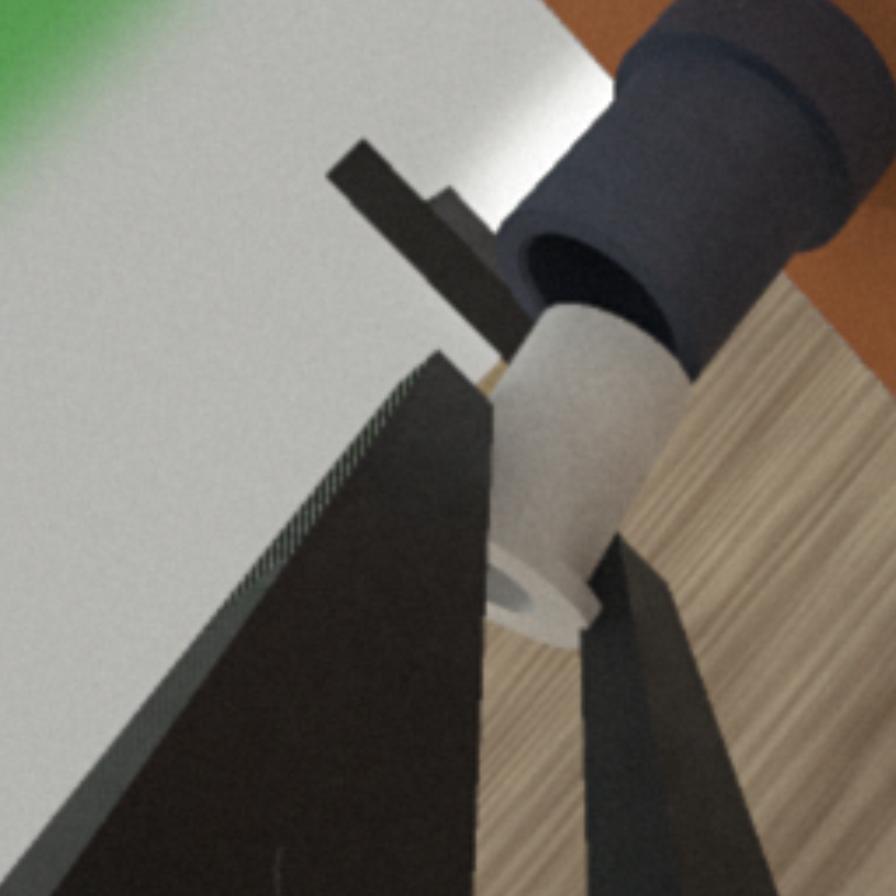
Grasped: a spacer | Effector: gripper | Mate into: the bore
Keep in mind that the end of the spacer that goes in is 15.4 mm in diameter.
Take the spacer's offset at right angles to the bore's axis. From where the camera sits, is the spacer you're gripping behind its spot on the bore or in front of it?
Behind

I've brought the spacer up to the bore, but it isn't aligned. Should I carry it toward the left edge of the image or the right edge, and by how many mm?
The left edge, 4.5 mm

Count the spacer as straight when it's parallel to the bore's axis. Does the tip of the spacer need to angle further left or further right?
Further right
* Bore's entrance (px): [594, 306]
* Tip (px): [614, 362]
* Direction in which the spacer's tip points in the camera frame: [0.50, -0.79, 0.36]
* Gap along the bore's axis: 1.1 mm
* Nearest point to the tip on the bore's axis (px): [587, 314]
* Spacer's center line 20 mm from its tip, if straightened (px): [479, 527]
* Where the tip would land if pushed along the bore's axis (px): [621, 353]
